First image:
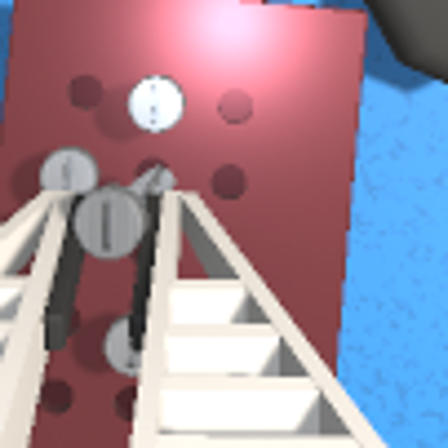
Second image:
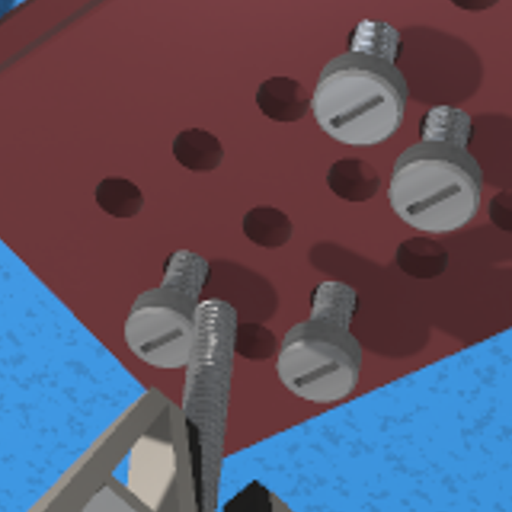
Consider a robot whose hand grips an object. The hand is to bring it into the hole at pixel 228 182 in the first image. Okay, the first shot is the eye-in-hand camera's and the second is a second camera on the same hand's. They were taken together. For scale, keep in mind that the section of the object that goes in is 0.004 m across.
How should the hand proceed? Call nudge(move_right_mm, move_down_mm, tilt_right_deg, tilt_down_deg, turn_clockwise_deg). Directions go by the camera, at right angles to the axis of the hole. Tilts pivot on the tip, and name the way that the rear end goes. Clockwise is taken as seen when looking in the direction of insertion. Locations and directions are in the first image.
nudge(8.8, 2.0, 8, -2, 0)
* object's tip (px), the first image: (160, 181)
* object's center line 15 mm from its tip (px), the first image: (134, 202)
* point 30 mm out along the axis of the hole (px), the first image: (228, 215)
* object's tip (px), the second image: (216, 313)
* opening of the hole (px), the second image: (197, 150)
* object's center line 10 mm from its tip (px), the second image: (206, 394)
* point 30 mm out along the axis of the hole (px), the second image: (116, 352)
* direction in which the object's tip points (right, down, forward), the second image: [0.15, -0.61, 0.78]
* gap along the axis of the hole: 14.6 mm
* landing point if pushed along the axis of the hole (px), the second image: (247, 219)
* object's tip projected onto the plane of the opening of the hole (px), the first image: (166, 168)
